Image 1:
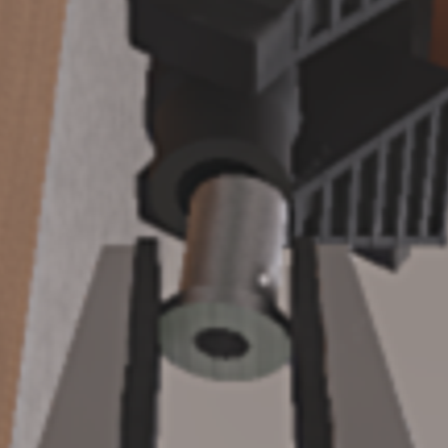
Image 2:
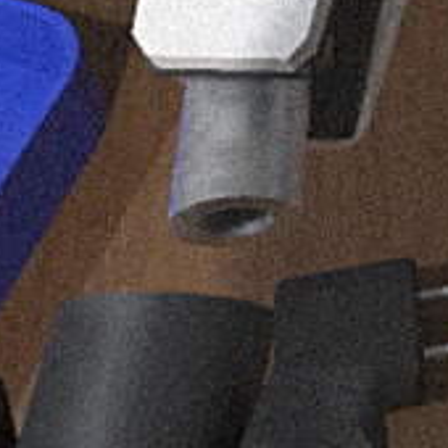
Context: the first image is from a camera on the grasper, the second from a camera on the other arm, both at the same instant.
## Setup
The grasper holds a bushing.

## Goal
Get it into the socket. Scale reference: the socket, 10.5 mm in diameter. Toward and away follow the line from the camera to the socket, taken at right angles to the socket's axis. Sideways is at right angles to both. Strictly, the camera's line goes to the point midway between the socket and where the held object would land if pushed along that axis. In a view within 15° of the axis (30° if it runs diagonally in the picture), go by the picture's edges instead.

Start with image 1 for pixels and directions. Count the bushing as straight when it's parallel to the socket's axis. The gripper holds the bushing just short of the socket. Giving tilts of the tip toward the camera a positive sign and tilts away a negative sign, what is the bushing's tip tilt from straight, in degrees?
+9°
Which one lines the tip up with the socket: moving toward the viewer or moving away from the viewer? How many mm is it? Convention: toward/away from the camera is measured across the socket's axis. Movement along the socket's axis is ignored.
4.0 mm away
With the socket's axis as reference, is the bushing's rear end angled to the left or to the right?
Left
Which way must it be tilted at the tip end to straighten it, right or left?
left
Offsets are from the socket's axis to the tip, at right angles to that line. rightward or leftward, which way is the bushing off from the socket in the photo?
rightward
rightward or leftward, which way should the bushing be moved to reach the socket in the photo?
leftward
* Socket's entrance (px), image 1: (221, 193)
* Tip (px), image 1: (238, 206)
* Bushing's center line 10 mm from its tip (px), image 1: (229, 283)
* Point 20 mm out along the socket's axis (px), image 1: (221, 326)
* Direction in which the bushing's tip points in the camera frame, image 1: [0.13, -0.67, 0.73]
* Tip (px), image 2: (236, 222)
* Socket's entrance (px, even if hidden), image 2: (171, 313)
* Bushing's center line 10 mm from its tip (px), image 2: (246, 113)
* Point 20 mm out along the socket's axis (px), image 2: (229, 78)
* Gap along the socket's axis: 6.7 mm
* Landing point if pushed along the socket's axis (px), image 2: (216, 307)
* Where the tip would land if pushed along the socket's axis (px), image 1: (238, 166)
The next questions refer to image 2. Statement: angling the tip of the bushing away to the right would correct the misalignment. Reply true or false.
false
